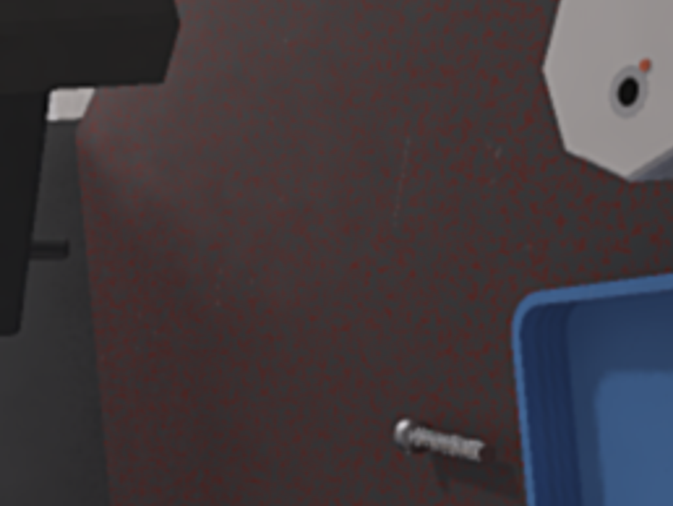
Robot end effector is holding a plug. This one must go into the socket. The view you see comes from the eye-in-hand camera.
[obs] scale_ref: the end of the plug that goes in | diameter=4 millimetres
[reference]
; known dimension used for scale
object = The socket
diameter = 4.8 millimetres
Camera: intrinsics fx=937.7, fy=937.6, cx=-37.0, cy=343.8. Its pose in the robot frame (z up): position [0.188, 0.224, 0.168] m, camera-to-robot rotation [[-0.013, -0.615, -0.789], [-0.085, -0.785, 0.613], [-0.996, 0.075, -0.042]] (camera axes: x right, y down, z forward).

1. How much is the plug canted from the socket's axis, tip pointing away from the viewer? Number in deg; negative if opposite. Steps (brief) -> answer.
If it were straight, the plug would be seen about 81° from end-on
It's seen about 84° from end-on
Its tail end leans 84 - 81 = 3° away from the viewer, so its tip points toward the viewer
So: -3
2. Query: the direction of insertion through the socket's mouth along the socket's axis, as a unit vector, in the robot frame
[0.00, 0.00, -1.00]
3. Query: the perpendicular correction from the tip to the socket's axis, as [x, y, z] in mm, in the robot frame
[29.1, -1.5, 0.0]
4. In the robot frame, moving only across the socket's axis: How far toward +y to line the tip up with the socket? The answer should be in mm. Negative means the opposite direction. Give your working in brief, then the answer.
Move toward the bottom of the picture ≈ -20.1 mm, along [-0.73, -0.69, 0.00]
Move away from the viewer ≈ -21.1 mm, along [-0.69, 0.73, 0.00]
y: -20.1 × -0.69 + -21.1 × 0.73 = -1.5 mm
So: -1.5
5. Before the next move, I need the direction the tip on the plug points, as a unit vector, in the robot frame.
[-0.02, -0.09, -1.00]
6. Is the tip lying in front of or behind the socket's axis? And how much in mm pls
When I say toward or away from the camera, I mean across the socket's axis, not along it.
Behind, 21.1 mm
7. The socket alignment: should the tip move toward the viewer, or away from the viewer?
Toward
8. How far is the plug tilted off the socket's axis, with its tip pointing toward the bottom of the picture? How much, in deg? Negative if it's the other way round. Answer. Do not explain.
4
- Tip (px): (68, 248)
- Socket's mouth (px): (628, 91)
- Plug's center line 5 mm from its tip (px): (41, 248)
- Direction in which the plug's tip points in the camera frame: [1.00, 0.01, 0.00]
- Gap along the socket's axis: 89.7 mm
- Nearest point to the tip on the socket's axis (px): (83, 128)
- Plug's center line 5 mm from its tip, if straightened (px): (41, 250)
